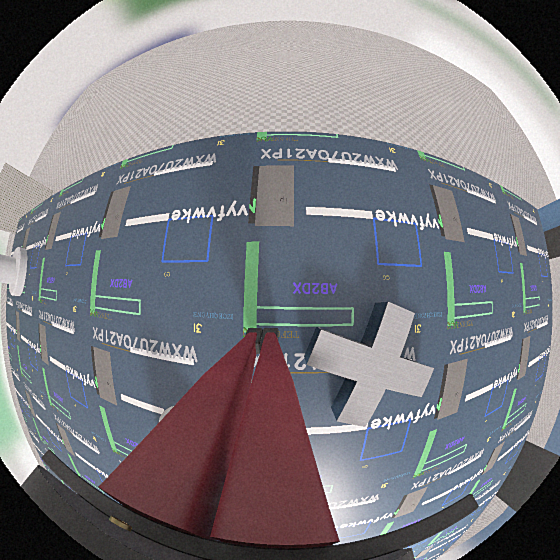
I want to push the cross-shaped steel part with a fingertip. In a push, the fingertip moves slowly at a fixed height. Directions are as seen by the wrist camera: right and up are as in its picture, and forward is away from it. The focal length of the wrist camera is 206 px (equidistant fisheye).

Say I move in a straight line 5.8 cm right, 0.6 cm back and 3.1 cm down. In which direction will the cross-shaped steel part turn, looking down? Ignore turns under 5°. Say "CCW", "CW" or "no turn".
CCW
